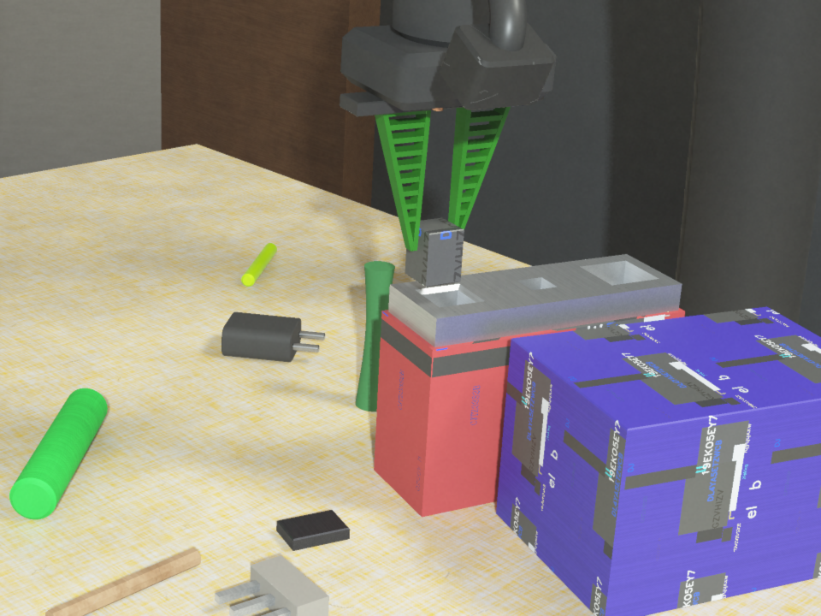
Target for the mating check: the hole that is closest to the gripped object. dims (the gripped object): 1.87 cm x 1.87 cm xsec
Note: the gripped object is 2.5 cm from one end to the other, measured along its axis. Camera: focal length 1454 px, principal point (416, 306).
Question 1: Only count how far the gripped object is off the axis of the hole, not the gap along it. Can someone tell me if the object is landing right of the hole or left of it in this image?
It's landing left of it.
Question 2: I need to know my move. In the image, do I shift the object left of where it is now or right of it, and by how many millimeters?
Right of it, 8.5 mm
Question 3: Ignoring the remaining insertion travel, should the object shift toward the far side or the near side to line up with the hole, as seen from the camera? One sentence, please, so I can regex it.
It should shift toward the far side.
